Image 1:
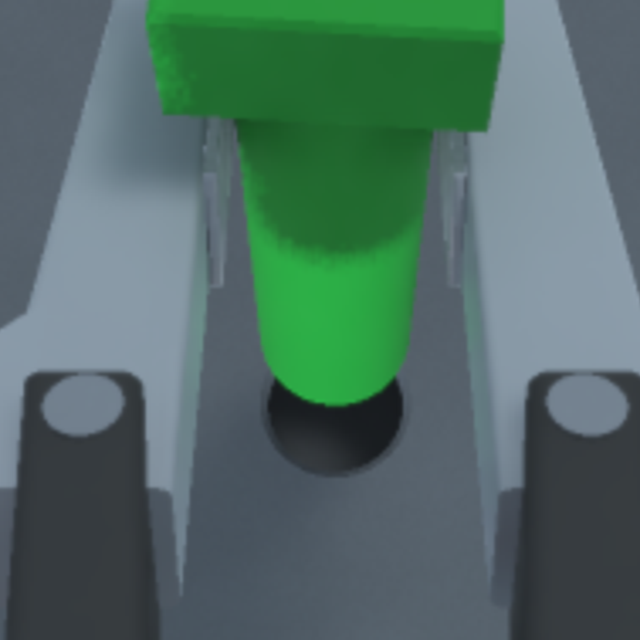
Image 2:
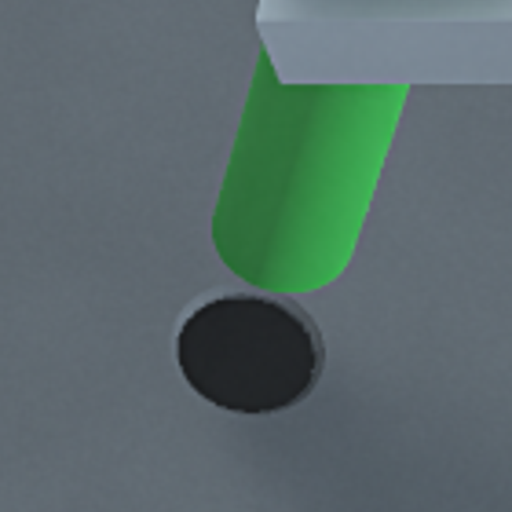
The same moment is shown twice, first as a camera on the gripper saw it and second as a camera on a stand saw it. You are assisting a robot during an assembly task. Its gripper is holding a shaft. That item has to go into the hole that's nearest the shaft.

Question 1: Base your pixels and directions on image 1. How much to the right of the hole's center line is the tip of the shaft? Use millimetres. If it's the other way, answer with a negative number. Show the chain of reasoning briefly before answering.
Leading end at (335, 331), hole at (335, 401)
Gap along the axis ≈ 25.5 mm
Pushed straight in, it lands at (335, 401)
Its miss has a component of 0.6 px left
Scale that way ≈ 8.17 px/mm
Offset = 0.6 / 8.17 = 0.1 mm
So: -0.1

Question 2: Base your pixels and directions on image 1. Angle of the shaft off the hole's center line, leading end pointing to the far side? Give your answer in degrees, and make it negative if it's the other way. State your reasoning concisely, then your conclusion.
Leading end at (335, 331)
50 mm back along its center line: (335, 132)
If it were straight, that would be at (335, 131)
The difference has a component of 1.1 px to the near side
At about 10.74 px/mm, that's 1.1 / 10.74 = 0.1 mm
Its back end leans asin(0.1 / 50) = 0° that way
So: 0
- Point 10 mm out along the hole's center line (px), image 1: (335, 376)
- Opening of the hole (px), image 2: (247, 348)
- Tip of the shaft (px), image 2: (283, 232)
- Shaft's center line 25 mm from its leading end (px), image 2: (322, 107)
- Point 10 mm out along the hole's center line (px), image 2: (261, 304)
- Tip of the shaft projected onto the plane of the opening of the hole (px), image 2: (246, 349)
